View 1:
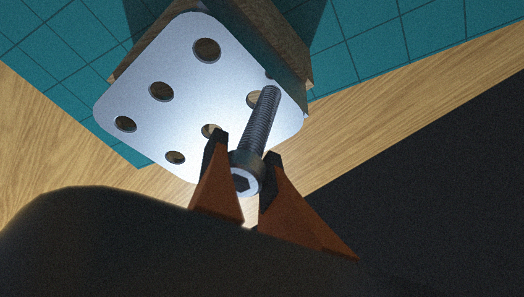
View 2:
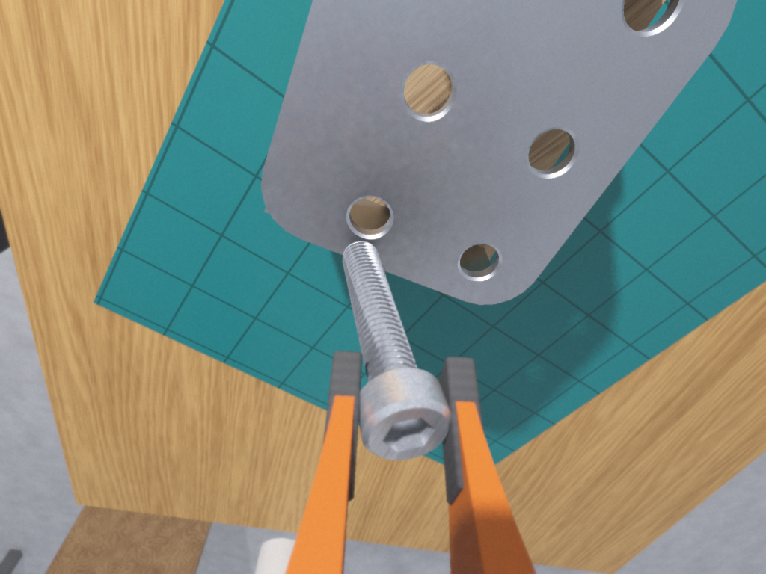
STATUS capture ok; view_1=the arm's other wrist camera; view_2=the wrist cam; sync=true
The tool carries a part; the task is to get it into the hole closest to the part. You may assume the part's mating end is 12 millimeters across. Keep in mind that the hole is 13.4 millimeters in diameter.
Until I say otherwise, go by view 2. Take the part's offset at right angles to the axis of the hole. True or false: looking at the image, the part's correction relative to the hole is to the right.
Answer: True

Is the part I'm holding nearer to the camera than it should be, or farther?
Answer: It's farther than it should be.

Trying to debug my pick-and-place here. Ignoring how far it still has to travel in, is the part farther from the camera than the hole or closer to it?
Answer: Farther

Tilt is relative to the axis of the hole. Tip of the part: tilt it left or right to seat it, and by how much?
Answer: Right by 11°

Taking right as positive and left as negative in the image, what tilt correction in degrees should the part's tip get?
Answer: 11°

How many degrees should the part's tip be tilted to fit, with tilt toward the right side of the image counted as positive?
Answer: 11°
